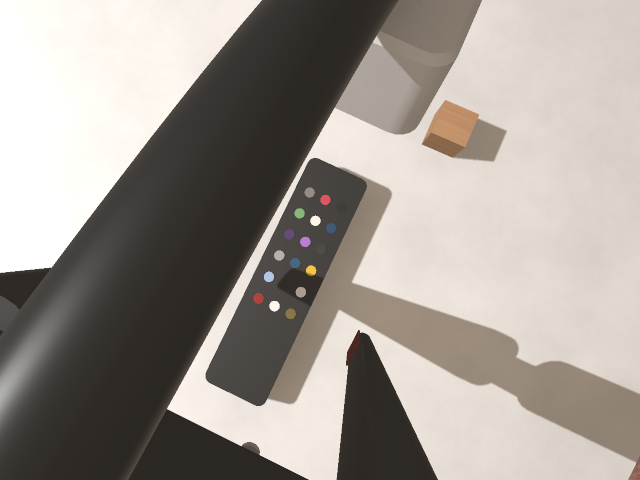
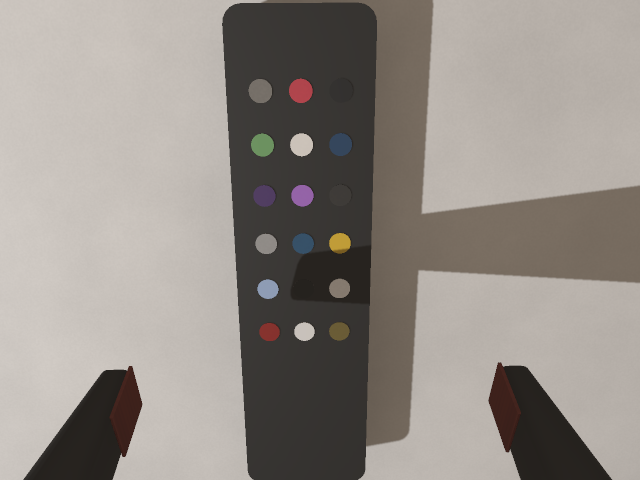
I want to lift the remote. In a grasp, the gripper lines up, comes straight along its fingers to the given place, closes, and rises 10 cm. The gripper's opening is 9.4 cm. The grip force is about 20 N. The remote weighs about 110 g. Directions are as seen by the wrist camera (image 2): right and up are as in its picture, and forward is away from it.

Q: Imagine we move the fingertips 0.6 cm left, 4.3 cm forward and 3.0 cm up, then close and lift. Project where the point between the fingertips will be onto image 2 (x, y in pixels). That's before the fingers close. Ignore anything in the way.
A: (299, 261)

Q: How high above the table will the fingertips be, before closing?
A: 1.0 cm

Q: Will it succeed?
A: Yes

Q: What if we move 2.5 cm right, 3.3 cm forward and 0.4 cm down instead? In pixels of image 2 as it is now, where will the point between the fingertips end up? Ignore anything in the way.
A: (393, 370)

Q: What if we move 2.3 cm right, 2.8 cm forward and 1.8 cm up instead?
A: (388, 301)

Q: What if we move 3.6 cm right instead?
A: (450, 383)

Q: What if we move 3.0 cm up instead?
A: (315, 269)

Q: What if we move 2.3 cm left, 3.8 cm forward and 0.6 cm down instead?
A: (247, 370)

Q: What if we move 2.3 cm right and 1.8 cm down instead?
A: (401, 451)

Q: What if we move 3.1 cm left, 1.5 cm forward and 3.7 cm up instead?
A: (209, 244)

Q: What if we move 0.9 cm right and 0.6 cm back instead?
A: (351, 389)
